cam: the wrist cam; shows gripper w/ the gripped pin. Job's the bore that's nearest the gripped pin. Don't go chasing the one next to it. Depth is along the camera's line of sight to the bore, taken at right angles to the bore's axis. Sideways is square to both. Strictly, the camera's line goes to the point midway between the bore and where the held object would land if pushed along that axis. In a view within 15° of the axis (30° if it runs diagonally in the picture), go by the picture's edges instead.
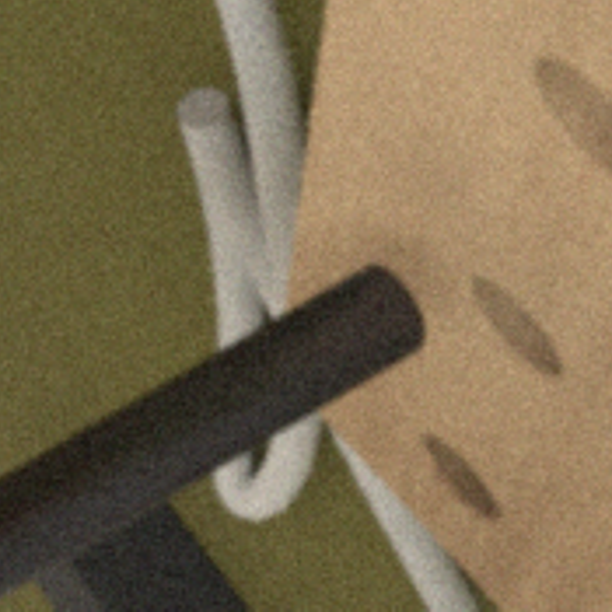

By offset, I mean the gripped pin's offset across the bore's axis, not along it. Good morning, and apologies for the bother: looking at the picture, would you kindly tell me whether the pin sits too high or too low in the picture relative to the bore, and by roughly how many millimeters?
Too high, by 5 mm
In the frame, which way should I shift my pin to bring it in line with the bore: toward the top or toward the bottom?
bottom
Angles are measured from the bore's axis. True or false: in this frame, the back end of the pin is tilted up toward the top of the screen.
True
